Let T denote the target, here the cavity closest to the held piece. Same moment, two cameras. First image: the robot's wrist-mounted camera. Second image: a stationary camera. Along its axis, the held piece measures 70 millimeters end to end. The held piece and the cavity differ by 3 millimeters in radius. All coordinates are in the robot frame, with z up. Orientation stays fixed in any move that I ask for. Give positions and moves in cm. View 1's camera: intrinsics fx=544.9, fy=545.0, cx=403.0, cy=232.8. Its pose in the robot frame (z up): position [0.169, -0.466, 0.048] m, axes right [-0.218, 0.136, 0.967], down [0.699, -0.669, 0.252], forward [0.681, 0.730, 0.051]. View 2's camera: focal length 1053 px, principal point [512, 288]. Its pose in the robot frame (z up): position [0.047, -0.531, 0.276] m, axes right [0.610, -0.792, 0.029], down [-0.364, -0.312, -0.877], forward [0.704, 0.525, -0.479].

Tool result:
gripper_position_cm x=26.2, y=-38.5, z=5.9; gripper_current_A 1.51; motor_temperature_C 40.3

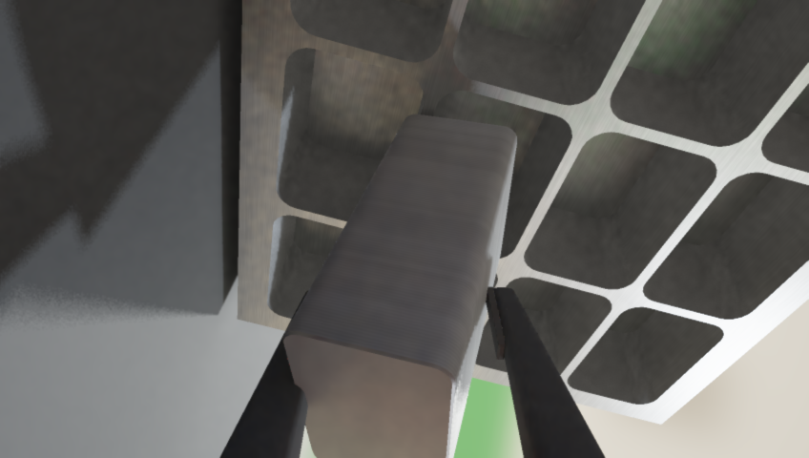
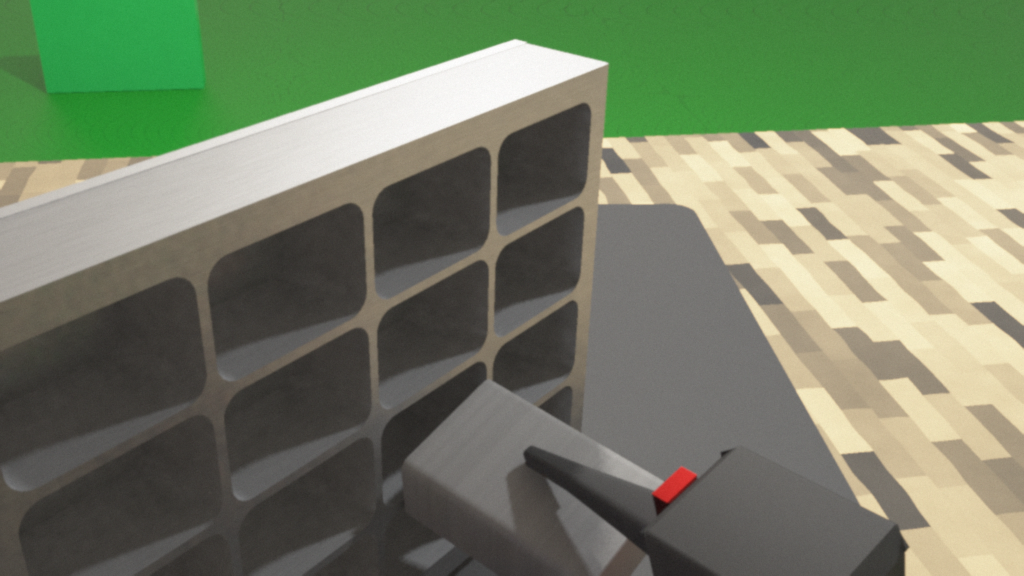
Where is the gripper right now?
x=26.2, y=-38.5, z=5.9
